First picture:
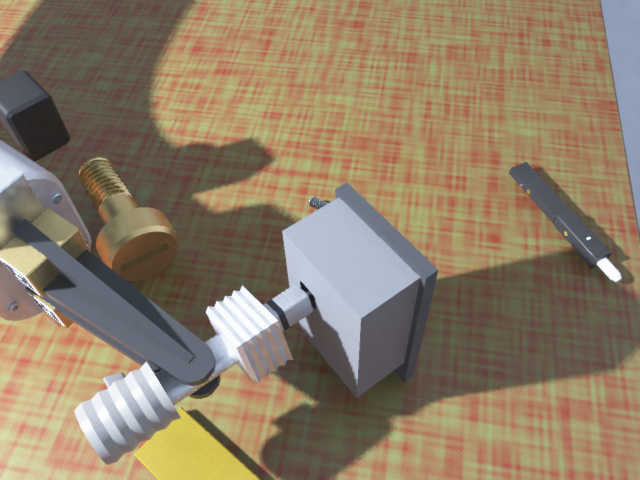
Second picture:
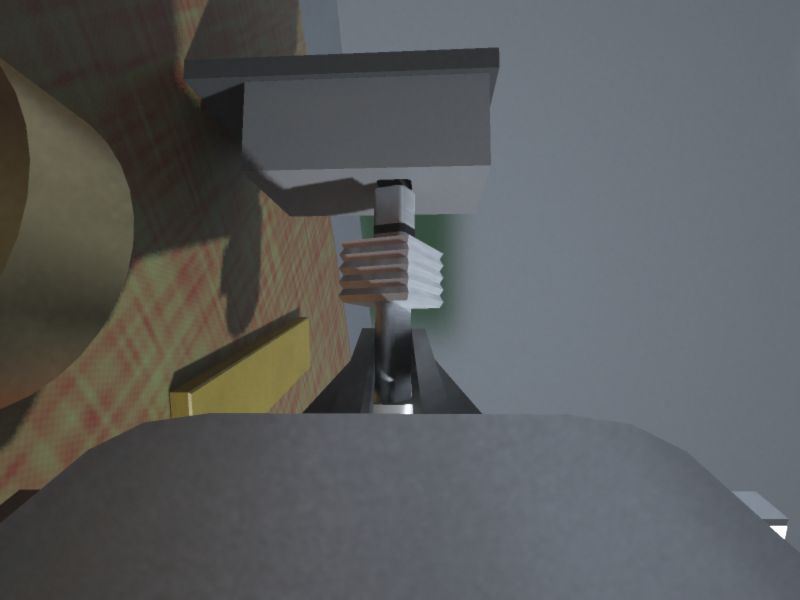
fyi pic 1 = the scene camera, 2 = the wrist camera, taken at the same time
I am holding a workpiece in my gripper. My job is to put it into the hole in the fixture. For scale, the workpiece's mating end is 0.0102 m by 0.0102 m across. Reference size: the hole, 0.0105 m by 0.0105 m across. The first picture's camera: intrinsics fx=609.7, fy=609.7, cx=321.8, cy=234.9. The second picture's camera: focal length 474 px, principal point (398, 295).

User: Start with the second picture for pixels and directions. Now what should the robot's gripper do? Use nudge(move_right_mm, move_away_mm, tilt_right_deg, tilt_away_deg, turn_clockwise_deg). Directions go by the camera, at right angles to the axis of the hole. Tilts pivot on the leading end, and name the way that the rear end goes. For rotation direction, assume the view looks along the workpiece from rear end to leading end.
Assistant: nudge(0.0, -0.1, 0, 0, 20)
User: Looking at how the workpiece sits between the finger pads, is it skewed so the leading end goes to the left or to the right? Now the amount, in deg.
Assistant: Right, 0.1°
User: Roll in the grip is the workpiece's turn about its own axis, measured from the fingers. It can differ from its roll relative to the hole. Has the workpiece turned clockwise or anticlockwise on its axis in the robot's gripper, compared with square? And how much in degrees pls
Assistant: Anticlockwise, 24.7°
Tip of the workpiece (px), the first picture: (304, 297)
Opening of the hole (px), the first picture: (308, 295)
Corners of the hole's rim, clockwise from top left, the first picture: (299, 279), (315, 297), (316, 310), (301, 293)
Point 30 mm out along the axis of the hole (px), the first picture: (244, 336)
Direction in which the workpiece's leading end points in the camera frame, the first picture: [0.80, -0.50, 0.34]
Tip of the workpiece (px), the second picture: (394, 191)
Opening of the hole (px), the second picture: (394, 185)
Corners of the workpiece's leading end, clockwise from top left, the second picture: (373, 188), (402, 184), (415, 193), (387, 197)
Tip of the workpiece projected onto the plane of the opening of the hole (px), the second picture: (394, 185)
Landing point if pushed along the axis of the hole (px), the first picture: (308, 295)
